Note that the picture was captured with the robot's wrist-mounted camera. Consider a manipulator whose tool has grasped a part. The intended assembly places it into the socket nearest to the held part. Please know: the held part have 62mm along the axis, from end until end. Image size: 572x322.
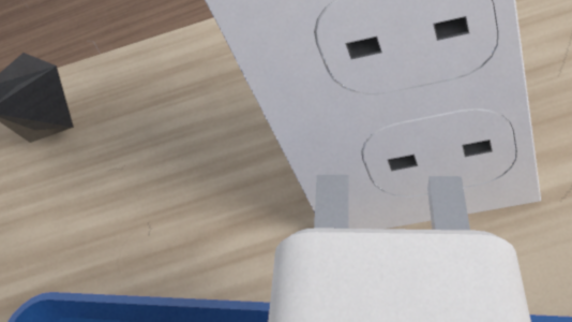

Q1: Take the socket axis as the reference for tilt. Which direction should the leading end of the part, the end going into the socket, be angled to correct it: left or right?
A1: left
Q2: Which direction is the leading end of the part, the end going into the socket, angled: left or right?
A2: right
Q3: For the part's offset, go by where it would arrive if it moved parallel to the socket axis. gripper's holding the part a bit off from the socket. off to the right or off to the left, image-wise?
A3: to the left
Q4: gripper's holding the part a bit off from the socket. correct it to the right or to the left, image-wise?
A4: to the right
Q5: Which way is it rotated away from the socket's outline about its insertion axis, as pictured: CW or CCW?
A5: CW
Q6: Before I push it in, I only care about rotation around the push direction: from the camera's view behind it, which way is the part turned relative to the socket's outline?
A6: Clockwise
